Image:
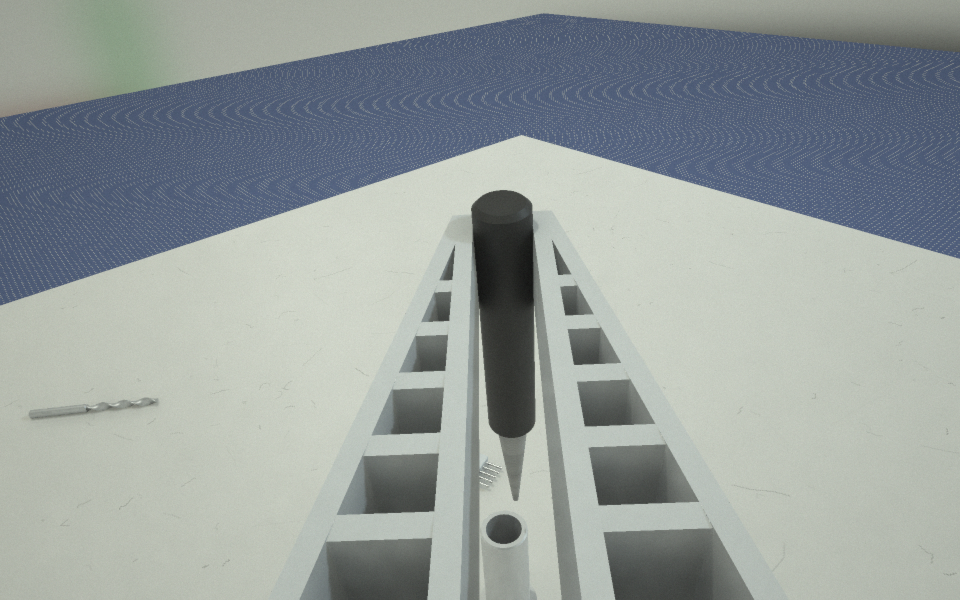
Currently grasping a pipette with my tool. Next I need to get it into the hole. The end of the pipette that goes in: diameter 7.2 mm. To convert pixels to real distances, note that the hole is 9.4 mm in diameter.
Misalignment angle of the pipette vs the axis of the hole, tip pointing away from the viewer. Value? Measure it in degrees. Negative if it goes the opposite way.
8

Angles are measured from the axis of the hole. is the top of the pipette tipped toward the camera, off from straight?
yes

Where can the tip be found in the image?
(515,498)

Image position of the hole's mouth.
(503,528)

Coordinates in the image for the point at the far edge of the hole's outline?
(503,514)

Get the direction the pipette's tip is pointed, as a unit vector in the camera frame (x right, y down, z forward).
[0.06, 0.78, 0.62]

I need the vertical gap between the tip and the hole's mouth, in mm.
10.2 mm

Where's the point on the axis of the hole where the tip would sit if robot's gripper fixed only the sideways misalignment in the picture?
(502,501)

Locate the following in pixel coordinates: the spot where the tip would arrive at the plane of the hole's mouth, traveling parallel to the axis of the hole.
(516,525)
